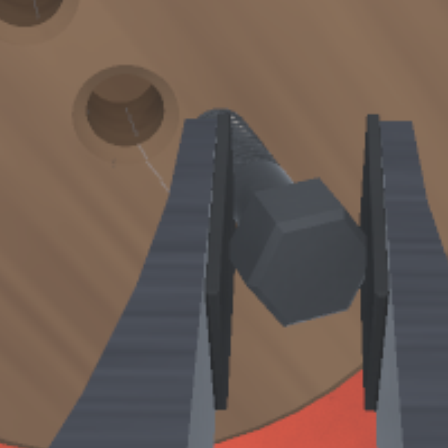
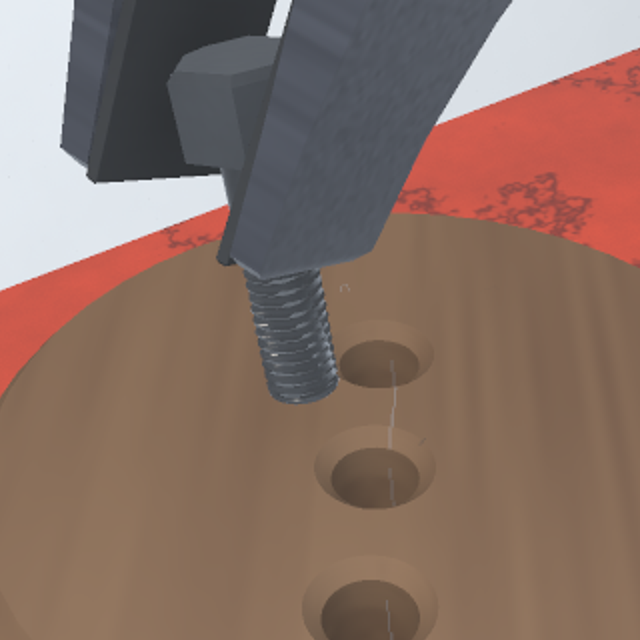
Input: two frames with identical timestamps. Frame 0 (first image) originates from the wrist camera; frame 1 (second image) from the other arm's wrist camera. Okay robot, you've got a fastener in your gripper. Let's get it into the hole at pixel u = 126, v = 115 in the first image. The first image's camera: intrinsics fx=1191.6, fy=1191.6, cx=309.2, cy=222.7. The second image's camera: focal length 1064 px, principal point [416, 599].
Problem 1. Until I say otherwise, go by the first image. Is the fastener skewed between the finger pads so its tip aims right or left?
Left
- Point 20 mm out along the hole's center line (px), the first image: [138, 205]
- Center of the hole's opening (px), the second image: [375, 465]
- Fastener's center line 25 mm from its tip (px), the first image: [314, 270]
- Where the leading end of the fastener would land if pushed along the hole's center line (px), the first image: [212, 122]
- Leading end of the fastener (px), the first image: [216, 136]

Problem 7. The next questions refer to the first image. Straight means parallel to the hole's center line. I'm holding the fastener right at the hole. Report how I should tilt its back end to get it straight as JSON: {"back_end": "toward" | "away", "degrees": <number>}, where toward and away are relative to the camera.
{"back_end": "toward", "degrees": 5}
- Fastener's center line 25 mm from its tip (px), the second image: [241, 58]

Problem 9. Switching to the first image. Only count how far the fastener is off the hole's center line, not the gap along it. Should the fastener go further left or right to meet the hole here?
left

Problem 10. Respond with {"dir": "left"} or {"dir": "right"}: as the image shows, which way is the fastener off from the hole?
{"dir": "right"}
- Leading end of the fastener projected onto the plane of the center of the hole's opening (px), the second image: [306, 419]

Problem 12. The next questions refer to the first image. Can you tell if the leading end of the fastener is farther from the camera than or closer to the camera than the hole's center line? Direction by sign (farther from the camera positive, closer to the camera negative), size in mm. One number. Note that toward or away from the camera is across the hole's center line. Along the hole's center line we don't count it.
2.5

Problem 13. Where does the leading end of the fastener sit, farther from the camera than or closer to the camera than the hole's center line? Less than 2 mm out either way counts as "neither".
Farther
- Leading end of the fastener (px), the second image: [304, 387]
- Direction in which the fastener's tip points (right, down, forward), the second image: [0.10, 0.75, 0.66]

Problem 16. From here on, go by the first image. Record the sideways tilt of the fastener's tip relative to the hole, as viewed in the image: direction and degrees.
Left, 10°

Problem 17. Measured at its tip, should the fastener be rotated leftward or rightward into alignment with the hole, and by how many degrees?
Rightward, 10°
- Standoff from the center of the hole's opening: 3.5 mm

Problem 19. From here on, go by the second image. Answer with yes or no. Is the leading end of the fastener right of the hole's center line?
No

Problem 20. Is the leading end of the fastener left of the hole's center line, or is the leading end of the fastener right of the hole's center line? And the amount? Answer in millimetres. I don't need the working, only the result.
Left, 5.5 mm
